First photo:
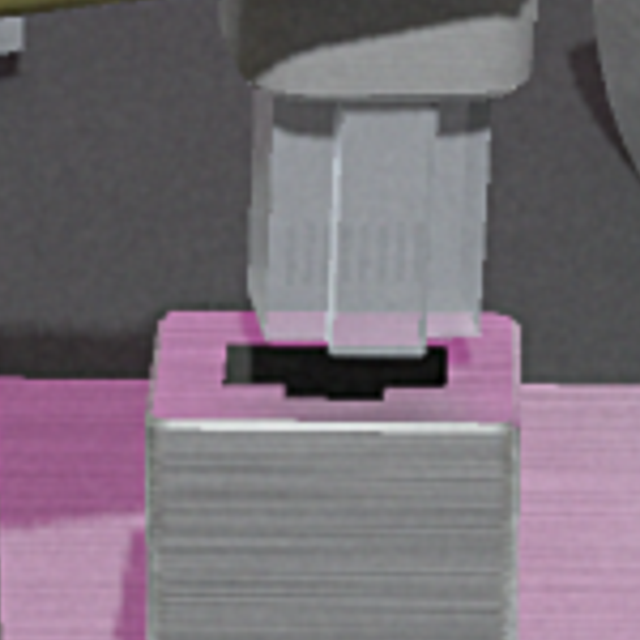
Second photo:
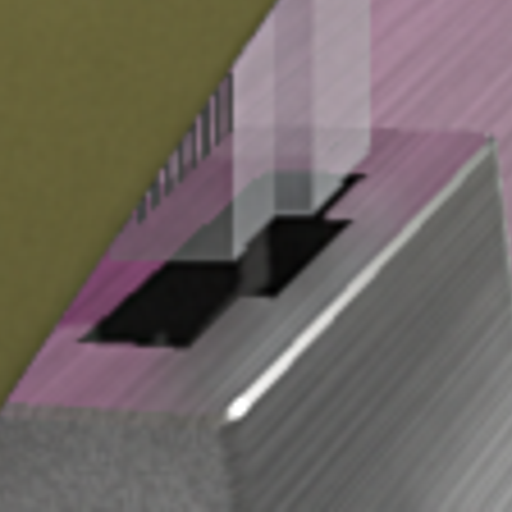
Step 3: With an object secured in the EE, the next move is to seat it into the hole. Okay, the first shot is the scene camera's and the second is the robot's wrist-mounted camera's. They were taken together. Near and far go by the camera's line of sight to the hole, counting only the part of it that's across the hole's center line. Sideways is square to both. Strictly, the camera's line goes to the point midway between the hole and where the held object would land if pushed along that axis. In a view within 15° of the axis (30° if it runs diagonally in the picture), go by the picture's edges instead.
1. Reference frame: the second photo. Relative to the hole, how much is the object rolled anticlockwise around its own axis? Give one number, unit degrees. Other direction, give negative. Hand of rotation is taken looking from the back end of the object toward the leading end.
10
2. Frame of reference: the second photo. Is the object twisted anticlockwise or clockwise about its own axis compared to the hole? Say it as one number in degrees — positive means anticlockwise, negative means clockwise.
10
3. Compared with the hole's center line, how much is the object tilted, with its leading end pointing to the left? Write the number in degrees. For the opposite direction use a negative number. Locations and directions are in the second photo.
6
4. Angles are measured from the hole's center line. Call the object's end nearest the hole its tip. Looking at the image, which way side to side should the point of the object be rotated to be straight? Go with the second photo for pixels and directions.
Right
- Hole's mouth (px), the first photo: (336, 365)
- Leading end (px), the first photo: (362, 316)
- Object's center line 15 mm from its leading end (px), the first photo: (374, 55)
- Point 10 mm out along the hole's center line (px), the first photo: (335, 187)
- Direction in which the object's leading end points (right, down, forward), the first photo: [-0.07, 0.87, 0.50]
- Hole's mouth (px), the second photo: (229, 254)
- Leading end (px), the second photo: (245, 184)
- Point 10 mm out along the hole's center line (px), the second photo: (207, 79)
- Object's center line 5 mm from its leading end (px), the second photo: (245, 96)
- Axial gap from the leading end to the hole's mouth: 2.8 mm
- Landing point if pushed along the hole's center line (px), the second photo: (251, 233)
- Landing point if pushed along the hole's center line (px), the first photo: (362, 366)
